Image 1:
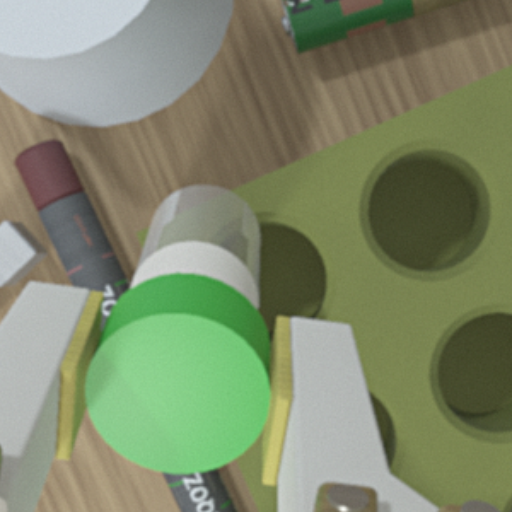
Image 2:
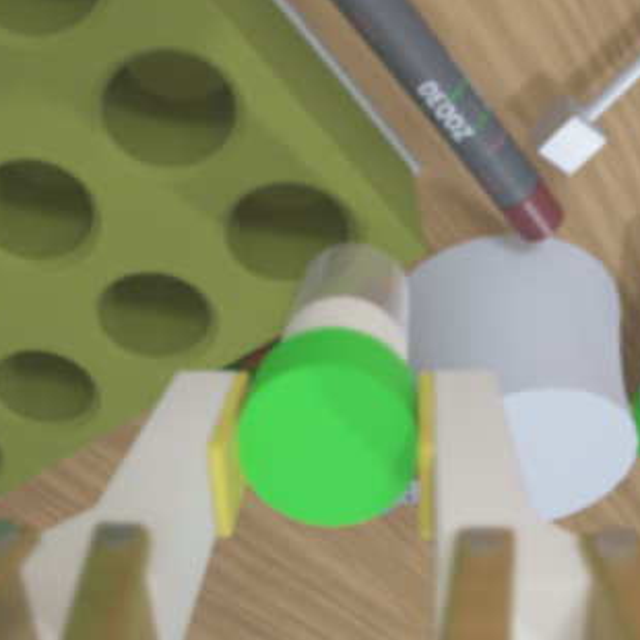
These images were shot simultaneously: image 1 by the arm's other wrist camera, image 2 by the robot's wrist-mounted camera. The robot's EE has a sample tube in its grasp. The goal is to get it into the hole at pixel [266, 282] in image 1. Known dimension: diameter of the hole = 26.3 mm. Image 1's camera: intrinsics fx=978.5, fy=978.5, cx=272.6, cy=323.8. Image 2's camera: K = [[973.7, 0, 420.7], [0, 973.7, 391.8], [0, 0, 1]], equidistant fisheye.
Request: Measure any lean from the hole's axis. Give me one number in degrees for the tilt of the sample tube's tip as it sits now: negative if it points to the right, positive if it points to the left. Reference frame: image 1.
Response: +3°
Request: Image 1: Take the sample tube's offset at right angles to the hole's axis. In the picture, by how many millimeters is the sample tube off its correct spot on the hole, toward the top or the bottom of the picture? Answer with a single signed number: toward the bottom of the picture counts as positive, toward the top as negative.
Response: -9.8 mm
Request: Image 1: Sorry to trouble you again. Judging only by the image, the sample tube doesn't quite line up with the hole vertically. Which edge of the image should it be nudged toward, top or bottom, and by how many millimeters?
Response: Bottom, 9.8 mm
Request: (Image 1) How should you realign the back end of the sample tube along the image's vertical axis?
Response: Tilt it up
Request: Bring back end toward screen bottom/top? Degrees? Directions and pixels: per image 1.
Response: Toward screen top, 22°
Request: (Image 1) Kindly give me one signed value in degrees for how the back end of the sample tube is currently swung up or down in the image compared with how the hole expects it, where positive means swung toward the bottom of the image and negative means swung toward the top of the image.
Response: +22°
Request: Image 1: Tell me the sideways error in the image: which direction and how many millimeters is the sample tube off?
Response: Left, 12.1 mm
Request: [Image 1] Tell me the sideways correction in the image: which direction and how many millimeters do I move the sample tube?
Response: Right, 12.1 mm
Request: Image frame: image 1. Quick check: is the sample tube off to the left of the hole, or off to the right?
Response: It's off to the left.
